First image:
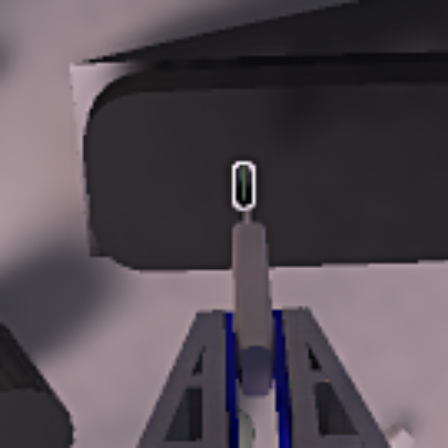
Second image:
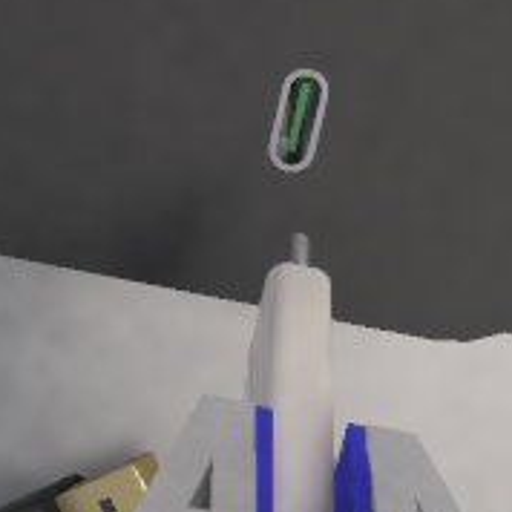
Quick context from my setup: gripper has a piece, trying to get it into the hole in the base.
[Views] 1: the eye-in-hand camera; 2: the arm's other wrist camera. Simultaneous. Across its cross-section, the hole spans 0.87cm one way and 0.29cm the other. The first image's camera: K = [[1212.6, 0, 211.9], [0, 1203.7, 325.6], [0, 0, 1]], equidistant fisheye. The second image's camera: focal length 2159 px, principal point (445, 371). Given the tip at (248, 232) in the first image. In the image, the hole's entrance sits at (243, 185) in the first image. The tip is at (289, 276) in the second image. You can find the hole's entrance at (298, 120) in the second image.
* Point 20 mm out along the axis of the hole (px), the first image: (246, 241)
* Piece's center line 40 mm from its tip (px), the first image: (255, 358)
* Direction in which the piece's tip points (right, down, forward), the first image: [0.00, -0.48, 0.88]
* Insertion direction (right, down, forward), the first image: [0.00, -0.56, 0.83]
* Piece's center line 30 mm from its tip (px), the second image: (286, 483)
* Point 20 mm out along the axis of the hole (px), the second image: (302, 201)
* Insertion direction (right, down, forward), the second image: [-0.08, -0.44, 0.90]
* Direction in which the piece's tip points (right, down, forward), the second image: [-0.06, -0.52, 0.85]
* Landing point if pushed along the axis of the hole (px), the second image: (286, 166)
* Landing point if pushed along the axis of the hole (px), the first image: (243, 162)
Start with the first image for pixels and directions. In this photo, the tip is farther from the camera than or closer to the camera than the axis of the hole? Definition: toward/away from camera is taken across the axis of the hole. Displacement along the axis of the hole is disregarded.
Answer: Closer
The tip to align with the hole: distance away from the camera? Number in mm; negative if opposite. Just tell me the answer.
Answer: +4.6
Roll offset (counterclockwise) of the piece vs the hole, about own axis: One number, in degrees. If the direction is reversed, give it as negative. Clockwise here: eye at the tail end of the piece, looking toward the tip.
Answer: 0
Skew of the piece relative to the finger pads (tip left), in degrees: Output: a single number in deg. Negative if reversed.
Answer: 0
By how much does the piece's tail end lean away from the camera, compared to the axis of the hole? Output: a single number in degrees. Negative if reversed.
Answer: -5
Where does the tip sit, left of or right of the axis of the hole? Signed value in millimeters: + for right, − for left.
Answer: +0.3
